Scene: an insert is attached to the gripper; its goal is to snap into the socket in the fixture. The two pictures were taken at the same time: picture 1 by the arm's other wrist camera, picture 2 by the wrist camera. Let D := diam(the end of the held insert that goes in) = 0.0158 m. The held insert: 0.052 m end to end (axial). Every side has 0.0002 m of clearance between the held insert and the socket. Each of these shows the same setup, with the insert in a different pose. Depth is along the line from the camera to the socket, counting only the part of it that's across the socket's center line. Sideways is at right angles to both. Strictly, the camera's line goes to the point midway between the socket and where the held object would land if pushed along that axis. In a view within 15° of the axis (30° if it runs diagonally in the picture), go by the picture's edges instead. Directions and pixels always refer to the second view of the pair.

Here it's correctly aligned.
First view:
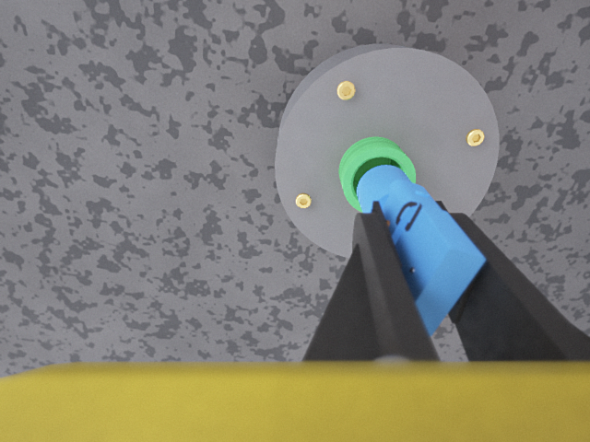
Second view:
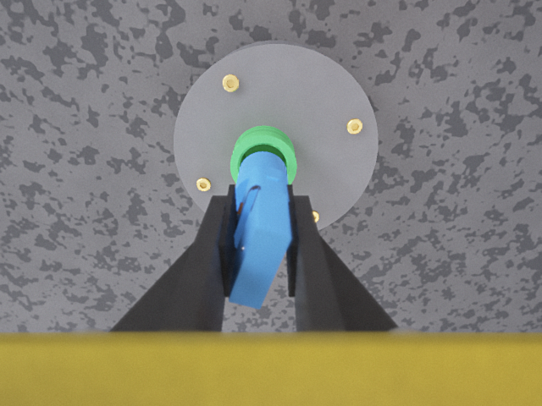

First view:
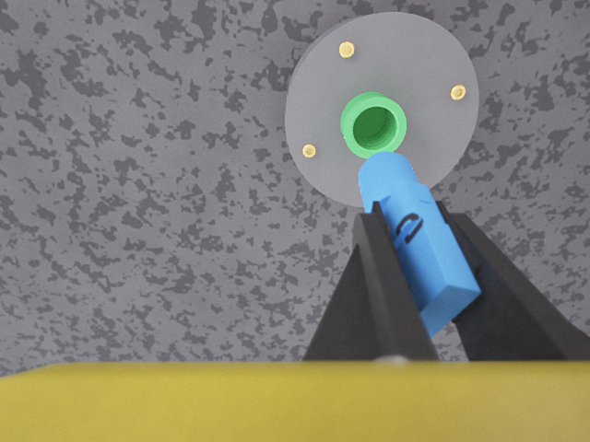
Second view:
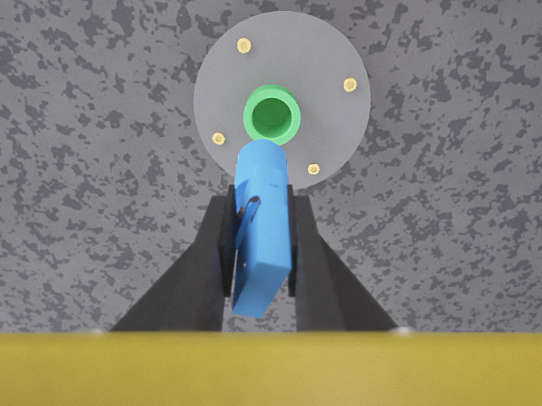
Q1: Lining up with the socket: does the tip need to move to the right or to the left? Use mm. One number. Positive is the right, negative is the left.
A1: 3.0

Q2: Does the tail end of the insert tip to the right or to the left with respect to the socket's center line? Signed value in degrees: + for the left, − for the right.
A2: -1

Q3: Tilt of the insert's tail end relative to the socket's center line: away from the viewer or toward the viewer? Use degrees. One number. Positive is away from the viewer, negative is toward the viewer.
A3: 13
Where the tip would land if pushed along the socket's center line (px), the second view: [264, 129]

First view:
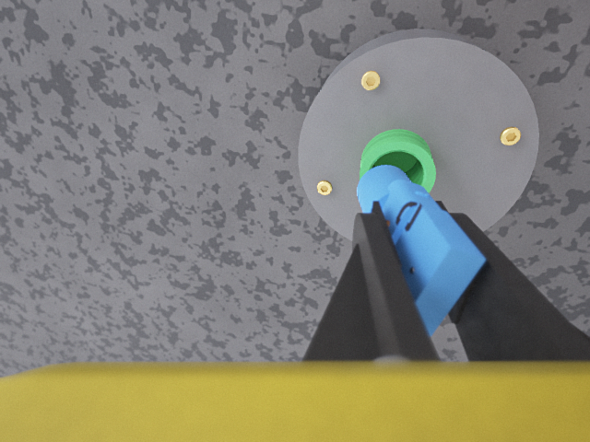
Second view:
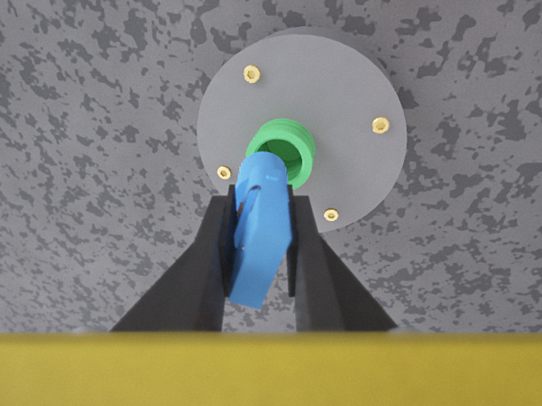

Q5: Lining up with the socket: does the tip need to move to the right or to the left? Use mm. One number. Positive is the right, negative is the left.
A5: 3.5

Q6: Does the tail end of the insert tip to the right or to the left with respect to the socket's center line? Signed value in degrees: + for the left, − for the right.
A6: -9

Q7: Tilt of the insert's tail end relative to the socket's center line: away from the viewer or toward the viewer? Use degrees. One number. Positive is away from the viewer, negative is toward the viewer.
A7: -8
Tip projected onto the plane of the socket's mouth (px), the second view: [265, 166]

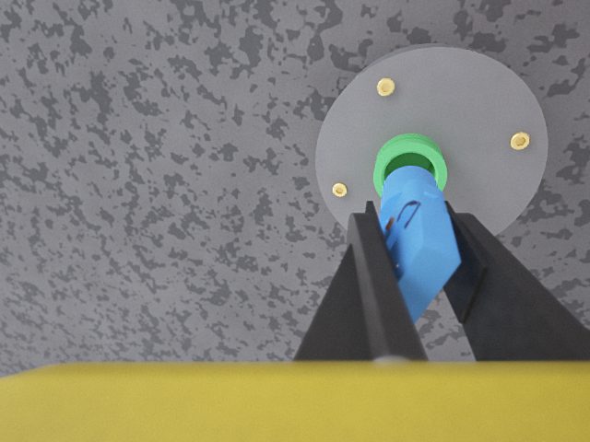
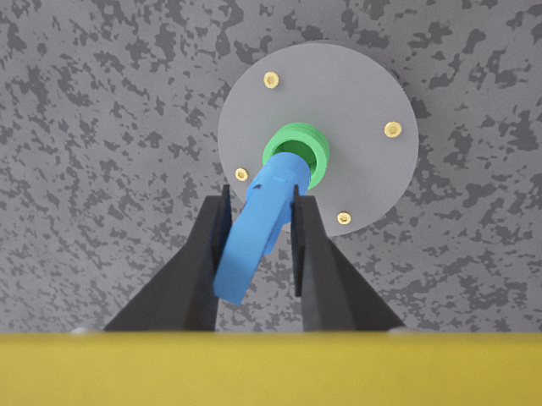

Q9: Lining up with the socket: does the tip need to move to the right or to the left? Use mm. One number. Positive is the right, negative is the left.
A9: 0.0

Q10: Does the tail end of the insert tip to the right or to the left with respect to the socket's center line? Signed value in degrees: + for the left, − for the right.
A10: 0

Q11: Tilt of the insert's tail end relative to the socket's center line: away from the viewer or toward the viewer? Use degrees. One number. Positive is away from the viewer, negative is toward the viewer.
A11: 0
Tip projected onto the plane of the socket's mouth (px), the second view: [293, 163]
